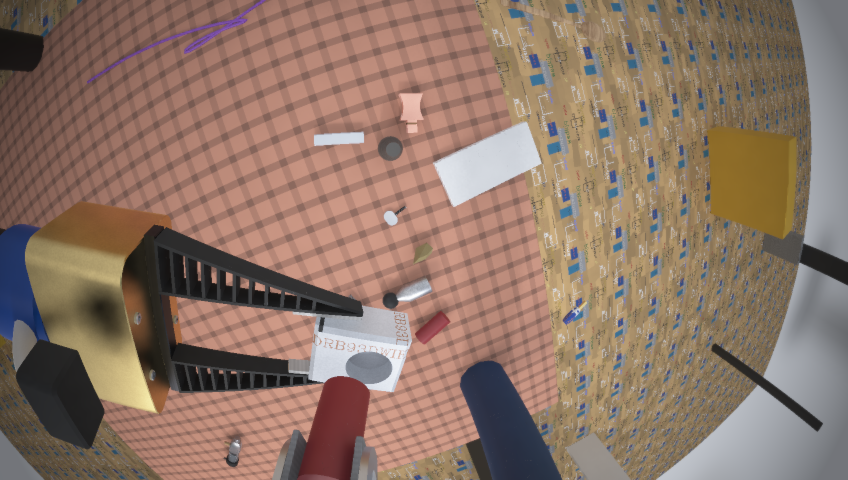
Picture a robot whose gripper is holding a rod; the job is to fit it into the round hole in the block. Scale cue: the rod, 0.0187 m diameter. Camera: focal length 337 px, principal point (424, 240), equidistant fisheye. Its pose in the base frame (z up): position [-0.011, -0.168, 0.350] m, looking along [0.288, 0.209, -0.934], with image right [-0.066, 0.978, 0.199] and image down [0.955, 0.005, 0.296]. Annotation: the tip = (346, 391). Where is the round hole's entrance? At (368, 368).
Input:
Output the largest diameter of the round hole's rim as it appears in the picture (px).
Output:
47 px

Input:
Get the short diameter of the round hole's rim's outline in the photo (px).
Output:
33 px

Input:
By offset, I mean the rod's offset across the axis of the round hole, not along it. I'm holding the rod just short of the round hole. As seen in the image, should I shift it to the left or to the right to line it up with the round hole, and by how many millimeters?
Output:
To the right, 9.4 mm

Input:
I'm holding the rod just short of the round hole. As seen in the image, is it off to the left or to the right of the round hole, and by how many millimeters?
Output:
To the left, 9.4 mm

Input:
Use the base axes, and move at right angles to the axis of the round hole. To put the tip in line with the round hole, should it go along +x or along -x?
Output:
+x

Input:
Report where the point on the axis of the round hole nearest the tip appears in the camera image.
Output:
(369, 409)

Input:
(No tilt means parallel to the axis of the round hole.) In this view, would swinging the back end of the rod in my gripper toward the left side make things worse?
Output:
Yes

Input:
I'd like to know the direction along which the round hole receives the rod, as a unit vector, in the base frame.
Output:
[-0.11, 0.05, -0.99]

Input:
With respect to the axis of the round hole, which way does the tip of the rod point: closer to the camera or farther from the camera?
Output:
Closer

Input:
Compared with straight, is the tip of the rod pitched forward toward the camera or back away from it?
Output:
The tip is pitched forward toward the camera.

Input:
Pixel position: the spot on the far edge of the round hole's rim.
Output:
(368, 384)

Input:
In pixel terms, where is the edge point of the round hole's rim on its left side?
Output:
(345, 367)

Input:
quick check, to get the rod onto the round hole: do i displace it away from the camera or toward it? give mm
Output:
away from the camera, 11.1 mm

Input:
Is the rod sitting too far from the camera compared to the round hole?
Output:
No

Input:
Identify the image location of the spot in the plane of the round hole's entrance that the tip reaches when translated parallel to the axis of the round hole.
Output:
(348, 350)

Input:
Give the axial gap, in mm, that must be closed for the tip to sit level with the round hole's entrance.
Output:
24.9 mm
